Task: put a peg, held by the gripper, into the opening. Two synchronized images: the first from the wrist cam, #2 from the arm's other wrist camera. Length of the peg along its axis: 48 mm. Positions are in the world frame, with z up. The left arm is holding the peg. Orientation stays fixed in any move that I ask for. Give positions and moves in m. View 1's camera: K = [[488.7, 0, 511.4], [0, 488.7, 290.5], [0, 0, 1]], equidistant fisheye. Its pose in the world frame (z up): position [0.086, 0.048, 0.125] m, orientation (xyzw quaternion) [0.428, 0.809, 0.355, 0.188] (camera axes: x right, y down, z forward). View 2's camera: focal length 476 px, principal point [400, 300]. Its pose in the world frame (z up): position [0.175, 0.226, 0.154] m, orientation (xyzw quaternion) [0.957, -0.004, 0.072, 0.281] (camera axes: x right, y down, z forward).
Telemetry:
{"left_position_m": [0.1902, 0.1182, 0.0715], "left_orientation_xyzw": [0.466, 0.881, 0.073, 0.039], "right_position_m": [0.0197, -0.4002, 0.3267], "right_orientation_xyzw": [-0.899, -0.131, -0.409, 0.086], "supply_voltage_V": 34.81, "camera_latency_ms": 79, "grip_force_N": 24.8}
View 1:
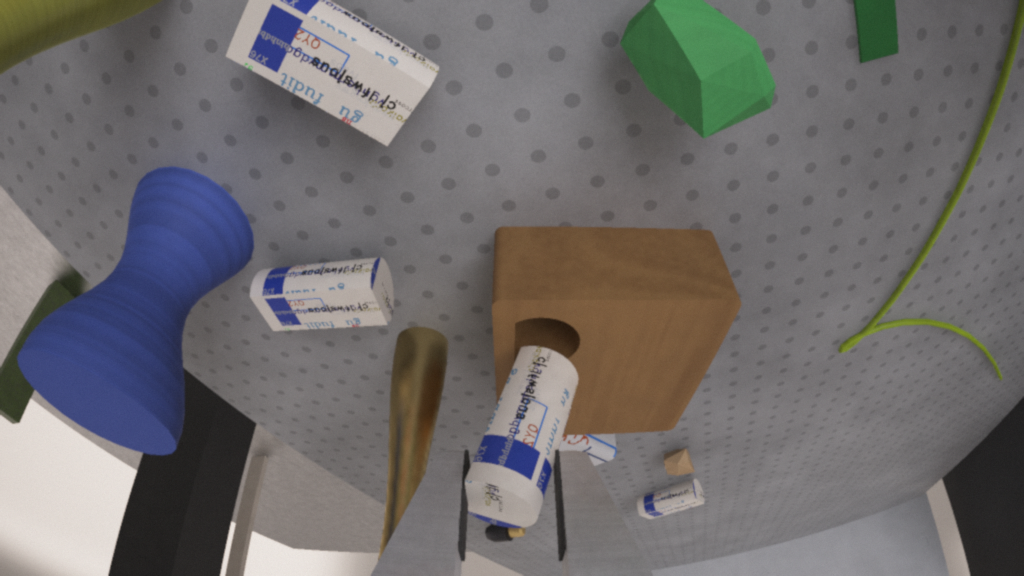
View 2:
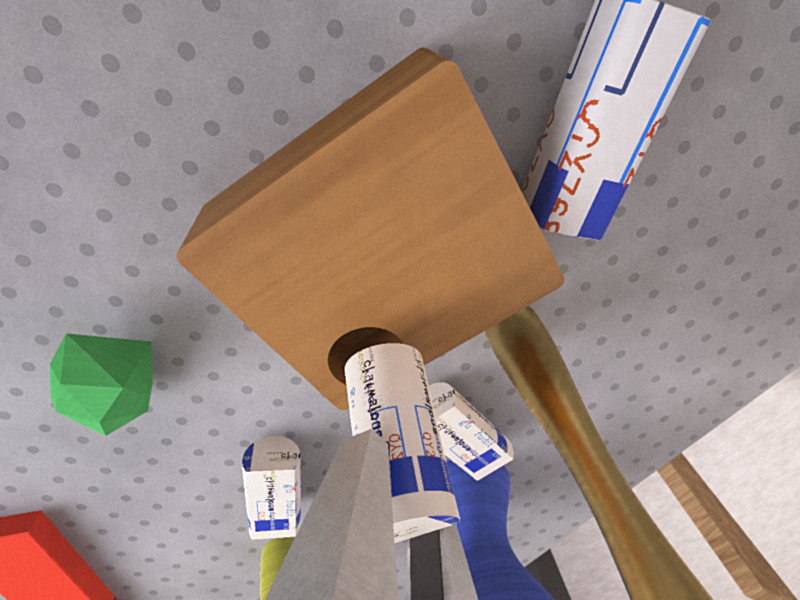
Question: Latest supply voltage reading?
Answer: 34.81 V

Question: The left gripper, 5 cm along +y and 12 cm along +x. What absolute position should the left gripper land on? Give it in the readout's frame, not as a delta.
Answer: [0.3102, 0.1682, 0.0715]

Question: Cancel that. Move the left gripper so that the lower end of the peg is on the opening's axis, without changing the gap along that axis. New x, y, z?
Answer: [0.1858, 0.1146, 0.0715]
